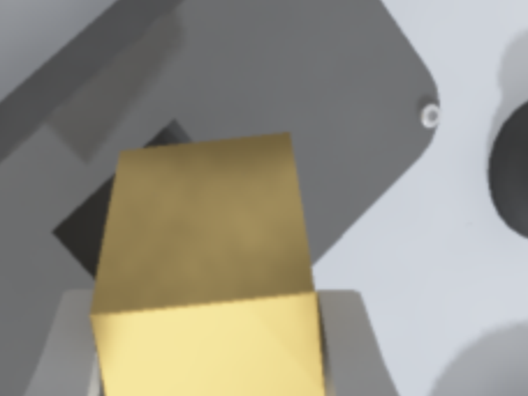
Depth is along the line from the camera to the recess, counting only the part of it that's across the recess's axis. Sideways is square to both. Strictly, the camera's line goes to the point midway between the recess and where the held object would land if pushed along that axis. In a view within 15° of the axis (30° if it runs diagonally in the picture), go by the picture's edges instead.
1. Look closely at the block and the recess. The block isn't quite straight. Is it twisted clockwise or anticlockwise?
clockwise

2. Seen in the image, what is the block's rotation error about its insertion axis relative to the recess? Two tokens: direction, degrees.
clockwise 29

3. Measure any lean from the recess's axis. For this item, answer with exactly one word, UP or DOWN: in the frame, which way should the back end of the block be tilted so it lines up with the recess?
UP

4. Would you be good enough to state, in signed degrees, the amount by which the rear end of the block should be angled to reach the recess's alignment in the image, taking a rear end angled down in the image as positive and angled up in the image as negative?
-26°

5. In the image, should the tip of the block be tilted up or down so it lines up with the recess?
down

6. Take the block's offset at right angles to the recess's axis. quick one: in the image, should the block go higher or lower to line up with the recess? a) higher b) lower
b

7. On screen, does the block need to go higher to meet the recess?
No

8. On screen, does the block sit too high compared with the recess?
Yes

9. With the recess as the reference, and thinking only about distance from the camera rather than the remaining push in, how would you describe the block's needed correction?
Closer to the camera

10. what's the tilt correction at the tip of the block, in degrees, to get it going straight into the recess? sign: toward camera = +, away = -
+11°

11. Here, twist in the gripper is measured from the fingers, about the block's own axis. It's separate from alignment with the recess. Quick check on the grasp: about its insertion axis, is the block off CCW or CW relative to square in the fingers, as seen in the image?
CCW

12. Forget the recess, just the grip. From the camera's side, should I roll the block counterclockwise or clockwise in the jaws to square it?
clockwise
